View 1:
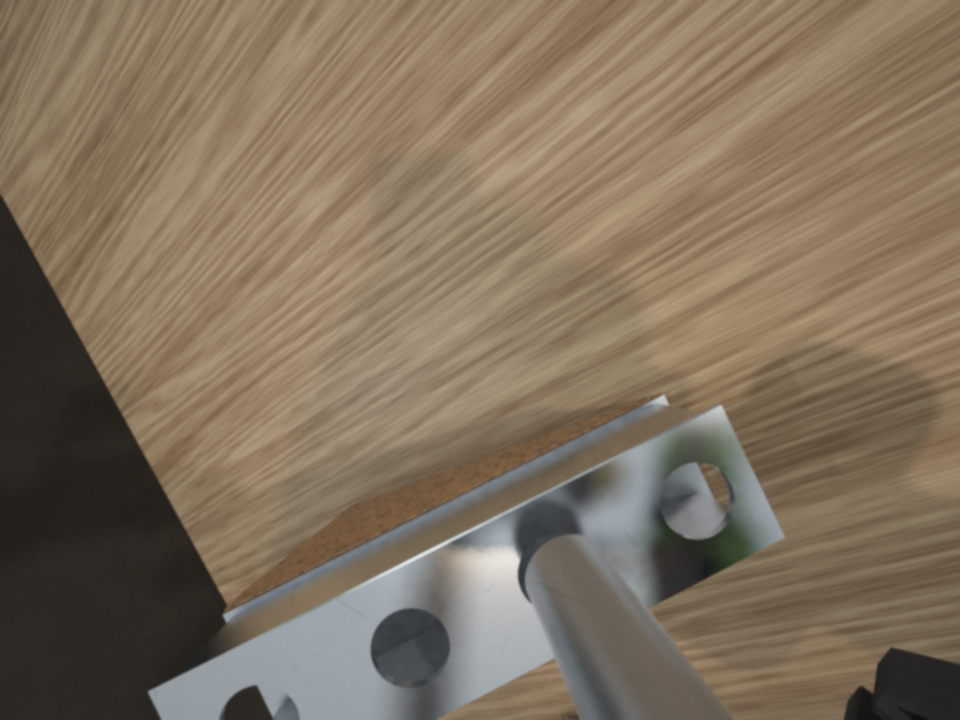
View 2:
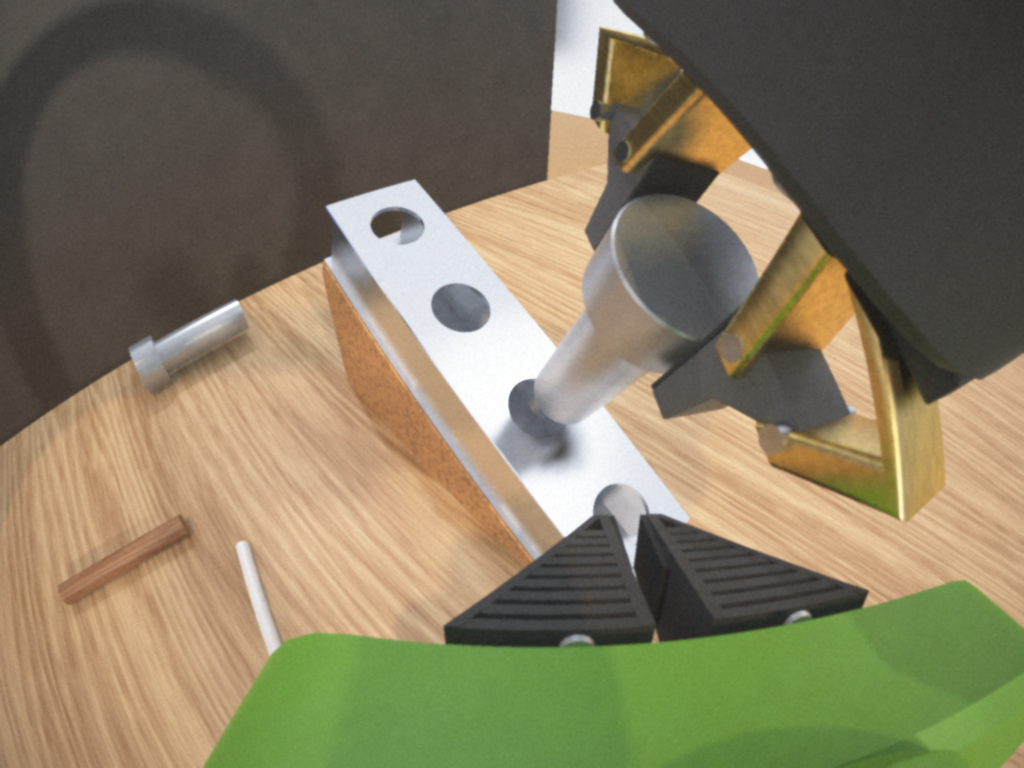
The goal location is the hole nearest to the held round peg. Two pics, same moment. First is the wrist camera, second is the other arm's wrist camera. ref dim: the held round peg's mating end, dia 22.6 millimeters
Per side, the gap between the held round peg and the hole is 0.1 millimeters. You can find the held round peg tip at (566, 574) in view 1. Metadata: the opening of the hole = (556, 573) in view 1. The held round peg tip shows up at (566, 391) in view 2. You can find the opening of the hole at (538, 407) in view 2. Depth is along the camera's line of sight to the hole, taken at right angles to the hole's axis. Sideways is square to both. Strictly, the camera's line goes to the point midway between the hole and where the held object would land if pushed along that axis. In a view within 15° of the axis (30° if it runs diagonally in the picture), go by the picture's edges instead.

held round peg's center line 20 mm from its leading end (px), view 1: (603, 637)
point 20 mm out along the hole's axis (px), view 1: (575, 617)
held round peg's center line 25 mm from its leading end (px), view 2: (592, 365)
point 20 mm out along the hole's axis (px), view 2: (561, 380)
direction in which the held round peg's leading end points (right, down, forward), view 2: [-0.20, 0.32, 0.93]
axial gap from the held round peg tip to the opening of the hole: 11.5 mm
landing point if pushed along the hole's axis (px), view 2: (553, 405)
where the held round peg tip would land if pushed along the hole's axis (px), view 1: (556, 553)
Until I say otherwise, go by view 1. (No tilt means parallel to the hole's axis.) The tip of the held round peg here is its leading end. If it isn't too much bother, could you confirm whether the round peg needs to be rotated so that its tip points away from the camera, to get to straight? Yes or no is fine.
Yes
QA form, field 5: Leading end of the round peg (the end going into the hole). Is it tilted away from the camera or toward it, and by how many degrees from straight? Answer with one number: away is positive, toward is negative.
-11.2°
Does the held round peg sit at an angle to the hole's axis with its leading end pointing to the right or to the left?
left
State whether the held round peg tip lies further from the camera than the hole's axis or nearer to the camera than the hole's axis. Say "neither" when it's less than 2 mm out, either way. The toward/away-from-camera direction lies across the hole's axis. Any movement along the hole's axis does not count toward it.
nearer
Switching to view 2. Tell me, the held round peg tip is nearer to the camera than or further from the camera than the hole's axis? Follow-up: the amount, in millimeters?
4.6 mm further
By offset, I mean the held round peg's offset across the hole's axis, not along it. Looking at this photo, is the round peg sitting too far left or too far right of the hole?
It's sitting too far right.
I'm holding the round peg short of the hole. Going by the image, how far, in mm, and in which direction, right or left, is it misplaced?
3.6 mm, right
